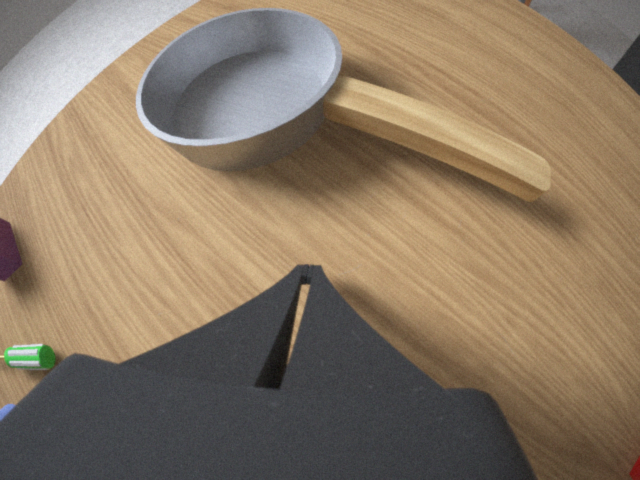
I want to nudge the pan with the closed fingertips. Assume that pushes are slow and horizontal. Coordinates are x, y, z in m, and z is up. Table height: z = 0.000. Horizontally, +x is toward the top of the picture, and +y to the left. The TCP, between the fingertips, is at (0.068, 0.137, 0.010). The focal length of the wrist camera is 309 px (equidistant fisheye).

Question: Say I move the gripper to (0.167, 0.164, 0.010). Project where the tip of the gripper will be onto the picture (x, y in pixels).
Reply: (266, 107)

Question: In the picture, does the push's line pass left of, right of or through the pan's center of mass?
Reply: Through it

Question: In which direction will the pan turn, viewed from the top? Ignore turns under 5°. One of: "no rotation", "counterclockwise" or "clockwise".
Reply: no rotation
